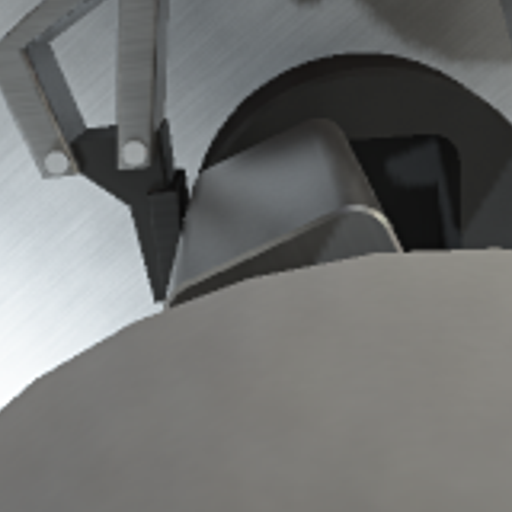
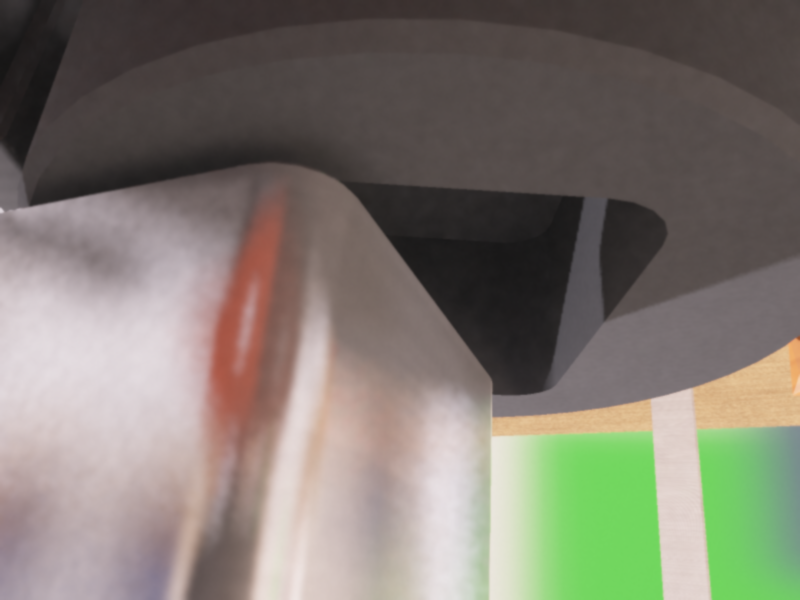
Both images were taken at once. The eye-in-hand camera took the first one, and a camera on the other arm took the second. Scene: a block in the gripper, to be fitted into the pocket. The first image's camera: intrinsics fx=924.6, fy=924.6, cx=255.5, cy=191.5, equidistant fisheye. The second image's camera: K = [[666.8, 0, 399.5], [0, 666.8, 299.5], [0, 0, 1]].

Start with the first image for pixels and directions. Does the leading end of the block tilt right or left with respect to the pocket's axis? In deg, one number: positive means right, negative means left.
0

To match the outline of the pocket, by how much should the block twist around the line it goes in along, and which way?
Clockwise, 22°.

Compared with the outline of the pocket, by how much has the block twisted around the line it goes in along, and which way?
Anticlockwise, 22°.

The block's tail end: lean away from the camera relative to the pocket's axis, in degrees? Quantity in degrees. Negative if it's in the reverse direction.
-1

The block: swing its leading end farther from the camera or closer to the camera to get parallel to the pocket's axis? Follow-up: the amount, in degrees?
1 degree closer

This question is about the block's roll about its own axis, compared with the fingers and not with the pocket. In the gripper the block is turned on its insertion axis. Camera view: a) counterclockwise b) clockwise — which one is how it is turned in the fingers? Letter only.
a

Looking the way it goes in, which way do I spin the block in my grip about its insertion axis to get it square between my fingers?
Clockwise

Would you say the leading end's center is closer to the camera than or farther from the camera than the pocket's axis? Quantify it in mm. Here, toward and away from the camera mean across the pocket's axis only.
6.6 mm closer

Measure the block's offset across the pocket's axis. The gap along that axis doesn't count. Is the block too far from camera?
No
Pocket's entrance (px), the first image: x=380, y=255
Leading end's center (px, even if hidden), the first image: x=308, y=247
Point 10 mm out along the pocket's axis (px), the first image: x=388, y=273
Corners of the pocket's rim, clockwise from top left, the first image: x=289, y=144, x=459, y=131, x=461, y=354, x=304, y=369
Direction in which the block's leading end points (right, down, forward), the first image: [-0.01, -0.25, 0.97]
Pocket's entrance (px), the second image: x=433, y=321
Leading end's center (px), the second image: x=285, y=319
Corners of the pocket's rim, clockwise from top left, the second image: x=217, y=173, x=695, y=203, x=545, y=398, x=299, y=381
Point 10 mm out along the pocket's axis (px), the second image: x=428, y=424
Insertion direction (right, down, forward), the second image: [0.06, -0.91, 0.42]
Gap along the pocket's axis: 2.3 mm
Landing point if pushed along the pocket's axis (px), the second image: x=289, y=297
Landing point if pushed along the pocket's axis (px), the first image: x=307, y=243

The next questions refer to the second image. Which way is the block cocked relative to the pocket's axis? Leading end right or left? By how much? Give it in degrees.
0 degrees
